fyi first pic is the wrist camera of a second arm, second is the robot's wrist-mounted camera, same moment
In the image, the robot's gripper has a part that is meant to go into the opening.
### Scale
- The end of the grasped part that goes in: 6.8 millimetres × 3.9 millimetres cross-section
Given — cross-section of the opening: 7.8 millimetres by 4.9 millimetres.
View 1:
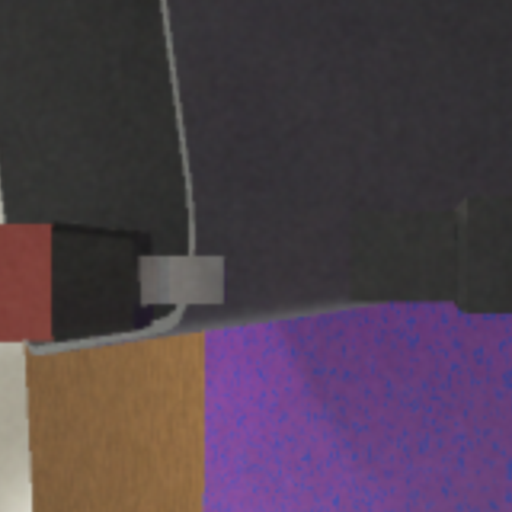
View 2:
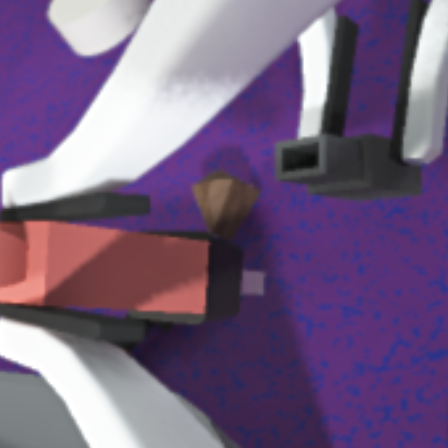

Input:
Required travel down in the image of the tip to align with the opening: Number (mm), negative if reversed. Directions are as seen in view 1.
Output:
-2.5

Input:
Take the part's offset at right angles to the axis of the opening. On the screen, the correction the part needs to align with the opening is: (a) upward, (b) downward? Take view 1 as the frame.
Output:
(a) upward

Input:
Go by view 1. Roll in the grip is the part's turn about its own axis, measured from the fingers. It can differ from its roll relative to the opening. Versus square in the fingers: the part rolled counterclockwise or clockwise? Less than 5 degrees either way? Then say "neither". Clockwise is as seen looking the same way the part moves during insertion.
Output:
neither

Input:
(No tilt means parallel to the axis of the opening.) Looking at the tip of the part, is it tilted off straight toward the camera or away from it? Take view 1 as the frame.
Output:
Away

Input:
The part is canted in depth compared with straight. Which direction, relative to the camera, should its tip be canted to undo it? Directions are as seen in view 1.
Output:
Toward the camera

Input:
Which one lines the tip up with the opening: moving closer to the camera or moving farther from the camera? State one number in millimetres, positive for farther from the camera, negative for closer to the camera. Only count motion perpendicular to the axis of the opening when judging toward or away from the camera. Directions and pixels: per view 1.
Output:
-24.9

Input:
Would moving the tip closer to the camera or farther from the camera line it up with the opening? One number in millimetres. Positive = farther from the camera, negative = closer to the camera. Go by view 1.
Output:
-24.9
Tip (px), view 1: (225, 279)
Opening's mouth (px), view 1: (352, 258)
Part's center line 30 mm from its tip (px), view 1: (6, 281)
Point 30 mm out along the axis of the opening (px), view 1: (94, 261)
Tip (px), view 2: (247, 282)
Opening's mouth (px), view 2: (300, 157)
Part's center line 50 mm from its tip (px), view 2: (34, 264)
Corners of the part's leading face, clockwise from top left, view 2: (232, 271), (265, 272), (263, 294), (230, 292)
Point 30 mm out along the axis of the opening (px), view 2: (201, 139)
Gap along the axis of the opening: 19.4 mm
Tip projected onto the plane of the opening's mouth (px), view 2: (309, 284)
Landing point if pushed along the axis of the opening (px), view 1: (360, 277)

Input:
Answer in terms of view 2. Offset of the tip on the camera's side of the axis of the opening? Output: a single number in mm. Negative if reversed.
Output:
+5.9

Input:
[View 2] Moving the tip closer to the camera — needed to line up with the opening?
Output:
No
